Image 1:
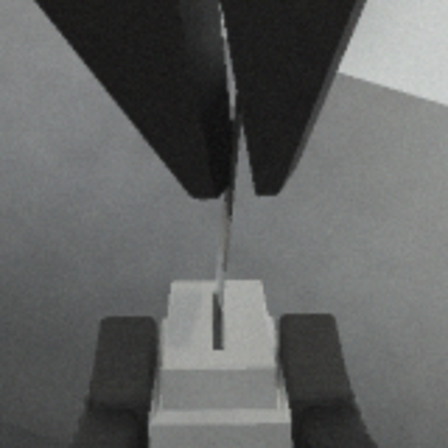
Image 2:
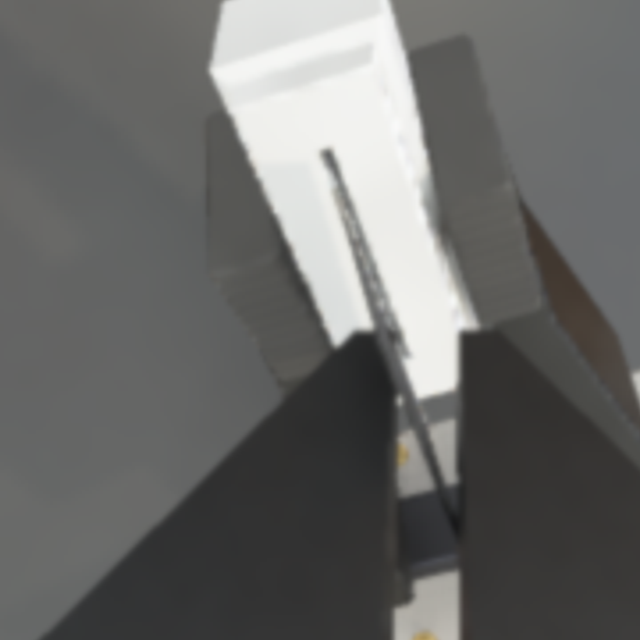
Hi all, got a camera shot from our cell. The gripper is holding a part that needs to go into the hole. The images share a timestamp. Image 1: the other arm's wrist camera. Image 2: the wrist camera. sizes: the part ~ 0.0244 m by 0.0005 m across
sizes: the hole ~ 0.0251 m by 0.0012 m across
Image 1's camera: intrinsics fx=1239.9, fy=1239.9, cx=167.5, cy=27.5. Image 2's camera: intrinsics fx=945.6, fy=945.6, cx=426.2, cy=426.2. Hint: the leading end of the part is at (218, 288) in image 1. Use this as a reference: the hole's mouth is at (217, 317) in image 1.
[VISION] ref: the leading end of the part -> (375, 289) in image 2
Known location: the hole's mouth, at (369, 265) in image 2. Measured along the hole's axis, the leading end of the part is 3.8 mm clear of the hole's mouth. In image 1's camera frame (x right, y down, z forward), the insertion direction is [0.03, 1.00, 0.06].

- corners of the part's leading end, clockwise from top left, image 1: (215, 274), (219, 274), (222, 305), (218, 305)
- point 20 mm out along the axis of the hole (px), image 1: (213, 160)
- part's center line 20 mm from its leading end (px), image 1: (236, 130)
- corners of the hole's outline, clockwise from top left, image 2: (318, 152), (331, 148), (412, 359), (401, 362)
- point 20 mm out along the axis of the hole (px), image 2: (380, 404)
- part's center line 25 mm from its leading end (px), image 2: (424, 446)
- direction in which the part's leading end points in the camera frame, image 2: [-0.19, -0.57, 0.80]
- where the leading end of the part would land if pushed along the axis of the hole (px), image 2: (373, 266)
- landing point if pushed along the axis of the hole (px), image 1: (219, 318)

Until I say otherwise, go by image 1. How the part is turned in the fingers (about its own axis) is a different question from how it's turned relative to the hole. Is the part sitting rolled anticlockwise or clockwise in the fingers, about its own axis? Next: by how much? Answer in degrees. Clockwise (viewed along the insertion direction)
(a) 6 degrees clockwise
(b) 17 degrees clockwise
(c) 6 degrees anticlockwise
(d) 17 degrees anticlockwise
d

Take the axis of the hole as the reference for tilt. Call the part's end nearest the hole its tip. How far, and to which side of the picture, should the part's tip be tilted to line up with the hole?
8° to the right

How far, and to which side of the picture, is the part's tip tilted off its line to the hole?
8° to the left

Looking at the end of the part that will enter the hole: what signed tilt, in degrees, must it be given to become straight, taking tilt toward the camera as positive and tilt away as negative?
-6°

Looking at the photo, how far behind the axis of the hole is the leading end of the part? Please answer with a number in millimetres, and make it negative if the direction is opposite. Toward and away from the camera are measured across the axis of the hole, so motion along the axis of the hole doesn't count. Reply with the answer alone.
-0.2
